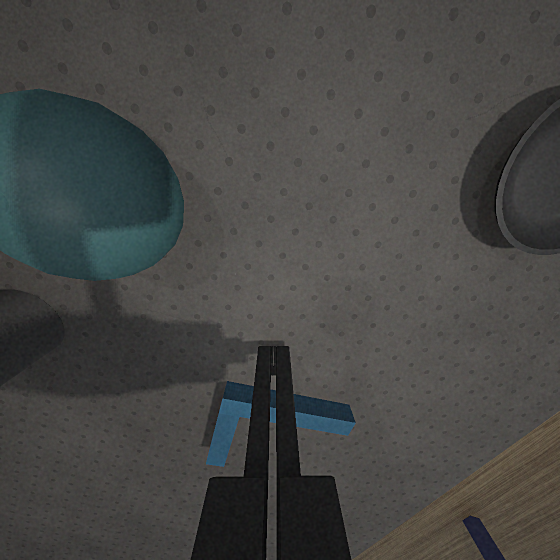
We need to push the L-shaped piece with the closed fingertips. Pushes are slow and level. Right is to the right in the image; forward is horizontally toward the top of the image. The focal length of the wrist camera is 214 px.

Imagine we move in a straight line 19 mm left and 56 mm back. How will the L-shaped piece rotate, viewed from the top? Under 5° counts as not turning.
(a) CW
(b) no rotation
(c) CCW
c

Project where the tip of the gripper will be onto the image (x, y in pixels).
[251, 407]
